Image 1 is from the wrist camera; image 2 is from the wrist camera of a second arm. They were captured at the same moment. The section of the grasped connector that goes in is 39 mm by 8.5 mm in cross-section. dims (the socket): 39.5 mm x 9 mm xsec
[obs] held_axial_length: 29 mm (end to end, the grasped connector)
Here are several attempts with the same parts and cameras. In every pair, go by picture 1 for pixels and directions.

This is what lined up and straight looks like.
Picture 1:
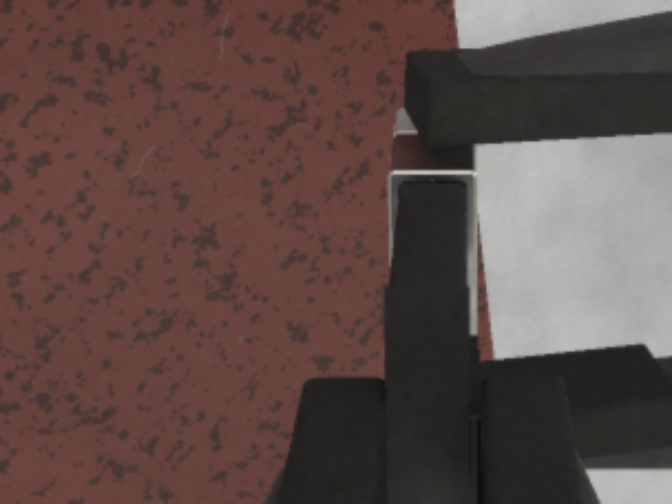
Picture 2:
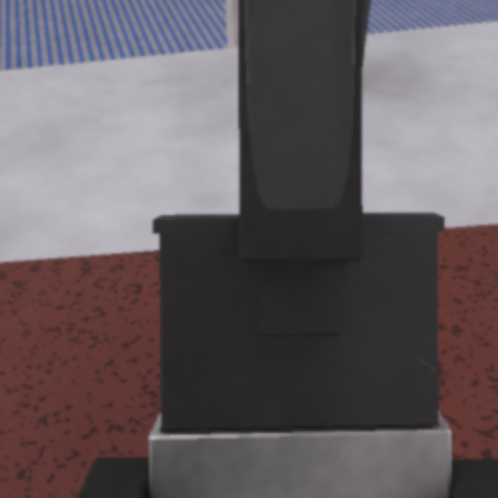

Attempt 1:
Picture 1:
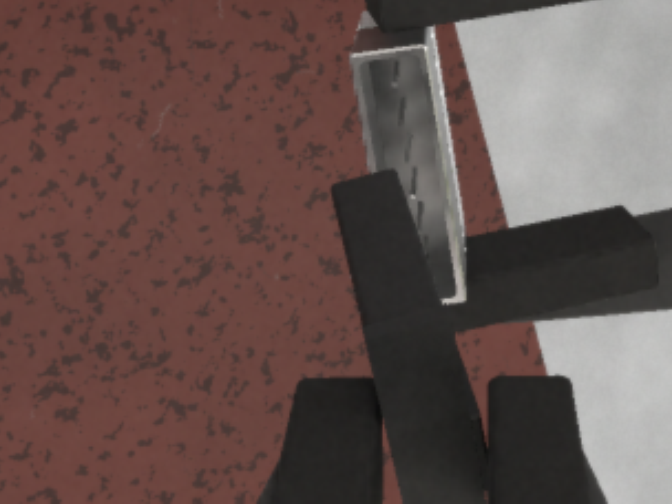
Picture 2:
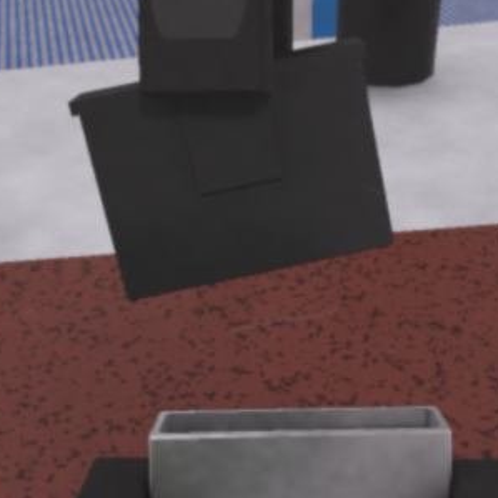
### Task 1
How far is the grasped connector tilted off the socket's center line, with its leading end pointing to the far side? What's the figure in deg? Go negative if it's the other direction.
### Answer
-8

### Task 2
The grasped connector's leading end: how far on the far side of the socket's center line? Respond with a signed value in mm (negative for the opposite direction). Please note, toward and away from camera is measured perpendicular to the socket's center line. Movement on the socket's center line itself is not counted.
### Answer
6

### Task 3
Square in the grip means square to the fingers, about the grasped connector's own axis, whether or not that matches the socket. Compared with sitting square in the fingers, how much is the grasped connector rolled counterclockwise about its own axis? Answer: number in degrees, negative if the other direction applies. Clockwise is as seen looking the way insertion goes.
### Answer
8

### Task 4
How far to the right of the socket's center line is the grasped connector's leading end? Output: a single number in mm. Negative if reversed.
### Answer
-1

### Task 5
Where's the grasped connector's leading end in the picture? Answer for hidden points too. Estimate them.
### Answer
(388, 295)

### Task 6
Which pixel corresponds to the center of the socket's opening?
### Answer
(409, 182)

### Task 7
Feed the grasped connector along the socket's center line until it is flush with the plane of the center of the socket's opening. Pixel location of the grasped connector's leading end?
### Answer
(397, 218)

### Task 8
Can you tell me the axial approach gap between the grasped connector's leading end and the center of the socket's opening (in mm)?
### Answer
22 mm
